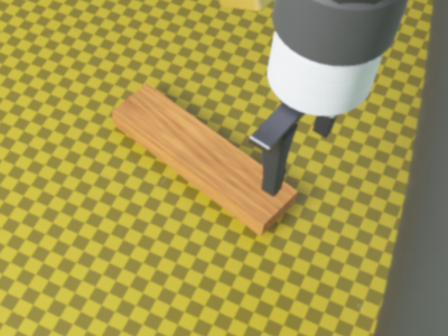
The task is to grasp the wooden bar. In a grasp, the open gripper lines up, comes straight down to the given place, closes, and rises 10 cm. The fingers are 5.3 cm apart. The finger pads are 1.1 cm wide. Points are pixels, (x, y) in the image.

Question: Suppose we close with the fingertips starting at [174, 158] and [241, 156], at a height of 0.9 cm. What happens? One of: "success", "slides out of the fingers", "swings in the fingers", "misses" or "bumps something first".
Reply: bumps something first
